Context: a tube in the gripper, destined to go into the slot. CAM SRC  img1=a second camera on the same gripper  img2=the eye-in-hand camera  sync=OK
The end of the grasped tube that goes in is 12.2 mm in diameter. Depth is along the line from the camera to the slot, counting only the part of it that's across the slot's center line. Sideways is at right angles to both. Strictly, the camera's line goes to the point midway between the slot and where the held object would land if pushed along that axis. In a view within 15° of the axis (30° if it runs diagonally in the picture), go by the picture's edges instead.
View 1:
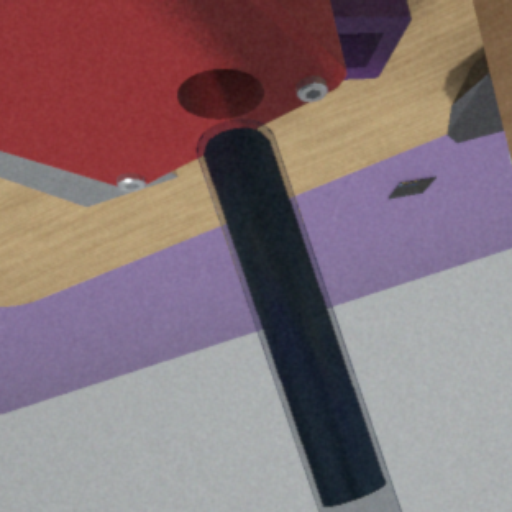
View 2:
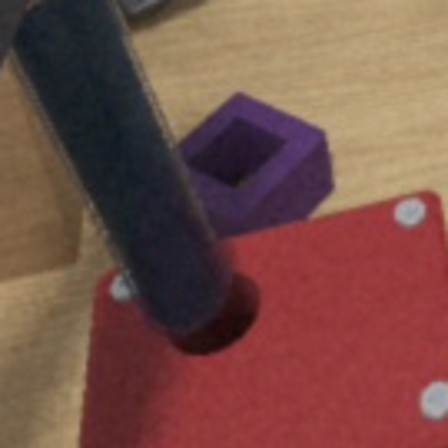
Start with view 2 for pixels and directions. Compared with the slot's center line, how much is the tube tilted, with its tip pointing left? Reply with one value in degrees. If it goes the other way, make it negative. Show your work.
Tip at (189, 298)
50 mm back along its center line: (80, 66)
If it were straight, that would be at (116, 69)
The difference has a component of 33.8 px left
At about 9.77 px/mm, that's 33.8 / 9.77 = 3.5 mm
Its rear end leans asin(3.5 / 50) = 4° that way, so its tip points right
Answer: -4

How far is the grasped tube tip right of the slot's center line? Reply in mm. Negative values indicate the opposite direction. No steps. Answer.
-2.5

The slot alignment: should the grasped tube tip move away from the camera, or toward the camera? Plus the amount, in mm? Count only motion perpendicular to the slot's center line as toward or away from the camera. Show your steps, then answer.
View 2: tip at (189, 298), slot at (214, 312)
View 1: tip at (234, 140), slot at (221, 95)
Let g be the gap along the axis, d the offset away from view 2's camera, and s the offset to the right in view 2
s ≈ -2.5 mm
In view 2 it looks 3.3 mm out along the axis: 0.55 g + 0.83 d + 0.01 s = 3.3
In view 1 it looks 6.0 mm out along the axis: 0.86 g + 0.34 d + 0.39 s = 6.0
Solving: g = 8.8 mm, d = -1.9 mm
Answer: 1.9 mm away

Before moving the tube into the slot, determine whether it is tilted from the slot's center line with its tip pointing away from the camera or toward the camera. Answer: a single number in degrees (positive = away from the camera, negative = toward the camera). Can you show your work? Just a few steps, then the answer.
If it were straight, the tube would be seen about 34° from end-on
It's seen about 38° from end-on
Its rear end leans 38 - 34 = 4° away from the camera, so its tip points toward the camera
Answer: -4
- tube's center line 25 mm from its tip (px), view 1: (286, 294)
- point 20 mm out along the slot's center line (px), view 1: (251, 218)
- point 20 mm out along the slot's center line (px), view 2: (190, 235)
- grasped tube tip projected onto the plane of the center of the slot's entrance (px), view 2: (200, 330)
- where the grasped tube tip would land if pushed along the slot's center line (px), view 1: (220, 83)

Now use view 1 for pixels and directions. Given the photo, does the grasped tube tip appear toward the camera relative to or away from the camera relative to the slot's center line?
toward

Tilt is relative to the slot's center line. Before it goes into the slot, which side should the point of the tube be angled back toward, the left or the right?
It should be angled back toward the right.
